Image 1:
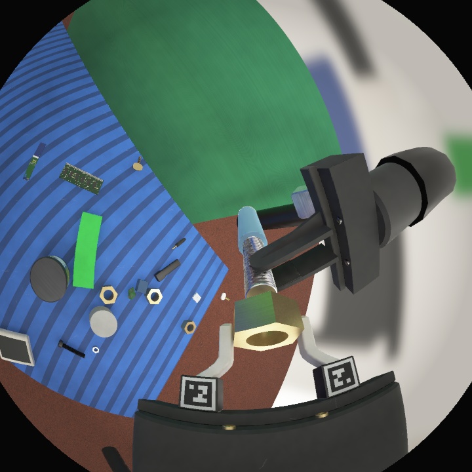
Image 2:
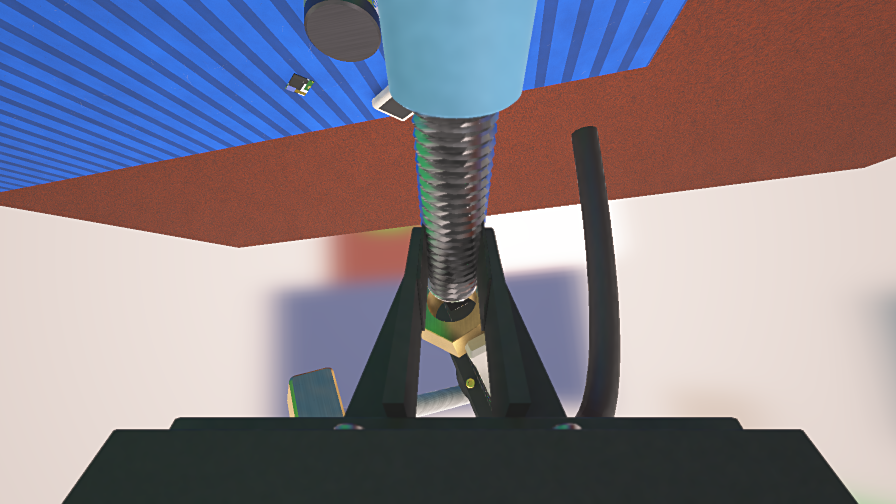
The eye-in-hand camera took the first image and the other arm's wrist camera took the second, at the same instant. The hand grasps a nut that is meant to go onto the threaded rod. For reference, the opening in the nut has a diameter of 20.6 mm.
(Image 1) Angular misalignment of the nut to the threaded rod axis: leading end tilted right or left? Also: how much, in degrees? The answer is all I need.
right, 1°

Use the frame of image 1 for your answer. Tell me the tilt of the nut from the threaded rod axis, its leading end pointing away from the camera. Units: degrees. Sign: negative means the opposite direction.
-11

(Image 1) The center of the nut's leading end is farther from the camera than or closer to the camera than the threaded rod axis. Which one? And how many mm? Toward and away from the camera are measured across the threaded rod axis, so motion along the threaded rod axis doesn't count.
closer, 0.1 mm
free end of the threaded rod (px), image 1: (261, 296)
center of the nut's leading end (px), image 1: (263, 310)
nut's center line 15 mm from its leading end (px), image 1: (266, 335)
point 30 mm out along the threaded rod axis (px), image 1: (267, 338)
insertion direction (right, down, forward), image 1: [0.01, -0.39, 0.92]
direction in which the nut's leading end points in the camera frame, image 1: [0.00, -0.56, 0.83]
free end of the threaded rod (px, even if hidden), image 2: (452, 281)
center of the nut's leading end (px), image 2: (451, 298)
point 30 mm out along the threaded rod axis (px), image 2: (451, 320)
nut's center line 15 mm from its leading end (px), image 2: (457, 314)
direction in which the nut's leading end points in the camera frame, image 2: [-0.18, -0.59, -0.79]
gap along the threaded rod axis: 11.9 mm
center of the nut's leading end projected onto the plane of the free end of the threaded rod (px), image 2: (451, 281)
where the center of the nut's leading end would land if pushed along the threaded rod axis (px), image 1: (261, 296)

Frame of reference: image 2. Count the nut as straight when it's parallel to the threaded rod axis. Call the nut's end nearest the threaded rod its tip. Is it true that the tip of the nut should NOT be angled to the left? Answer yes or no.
yes

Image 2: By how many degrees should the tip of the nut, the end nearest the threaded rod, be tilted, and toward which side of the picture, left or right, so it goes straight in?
10° to the right
